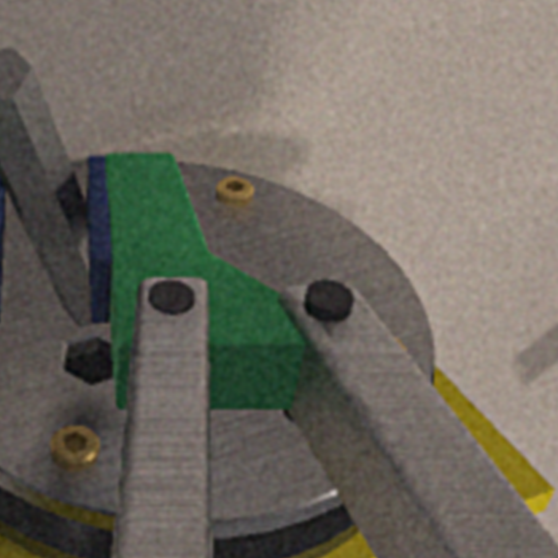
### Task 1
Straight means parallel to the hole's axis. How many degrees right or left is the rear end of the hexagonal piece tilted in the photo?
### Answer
14.5° left.
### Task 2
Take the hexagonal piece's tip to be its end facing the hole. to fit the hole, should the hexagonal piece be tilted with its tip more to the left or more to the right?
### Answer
left
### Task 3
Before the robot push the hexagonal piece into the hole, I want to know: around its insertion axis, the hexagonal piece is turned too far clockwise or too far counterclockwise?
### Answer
Too far clockwise
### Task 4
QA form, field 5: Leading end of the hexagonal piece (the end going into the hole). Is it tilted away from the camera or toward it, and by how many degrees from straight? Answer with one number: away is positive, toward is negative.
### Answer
16.2°
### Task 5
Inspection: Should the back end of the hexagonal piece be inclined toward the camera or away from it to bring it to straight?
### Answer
The back end should be inclined 16.2° away from the camera.
